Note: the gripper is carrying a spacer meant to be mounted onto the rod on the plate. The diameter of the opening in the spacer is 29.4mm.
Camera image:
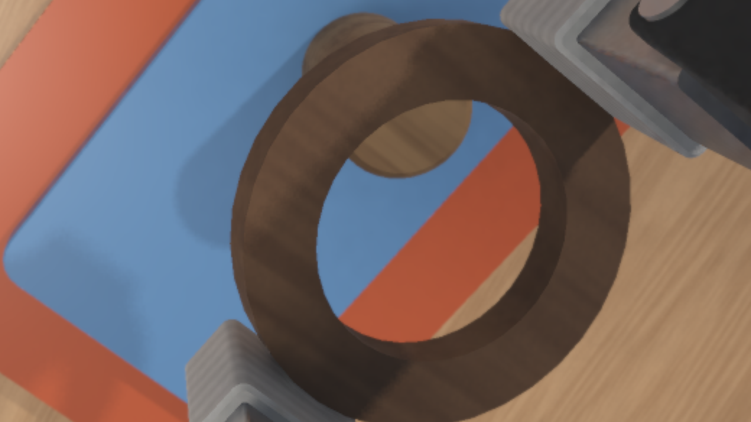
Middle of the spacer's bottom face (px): (423, 219)
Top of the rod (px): (404, 114)
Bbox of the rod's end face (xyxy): [342, 54, 466, 173]
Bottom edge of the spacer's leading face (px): (414, 404)
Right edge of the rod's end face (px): (466, 114)
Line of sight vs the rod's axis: 22 deg
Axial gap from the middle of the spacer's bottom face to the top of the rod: 41 mm
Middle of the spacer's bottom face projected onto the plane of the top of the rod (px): (346, 119)
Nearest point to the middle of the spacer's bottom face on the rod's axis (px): (502, 213)
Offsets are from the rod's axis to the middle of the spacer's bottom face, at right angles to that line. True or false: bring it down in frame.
False
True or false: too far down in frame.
True
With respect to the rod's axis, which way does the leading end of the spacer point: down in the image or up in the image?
Down
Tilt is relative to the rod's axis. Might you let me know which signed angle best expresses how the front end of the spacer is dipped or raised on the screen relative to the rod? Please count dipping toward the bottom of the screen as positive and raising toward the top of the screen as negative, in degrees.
+3°
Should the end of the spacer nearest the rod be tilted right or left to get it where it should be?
right
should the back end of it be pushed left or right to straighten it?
left
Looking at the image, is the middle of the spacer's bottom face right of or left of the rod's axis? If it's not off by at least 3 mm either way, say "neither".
Left
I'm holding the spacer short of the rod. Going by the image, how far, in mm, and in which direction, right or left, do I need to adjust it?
9 mm, right
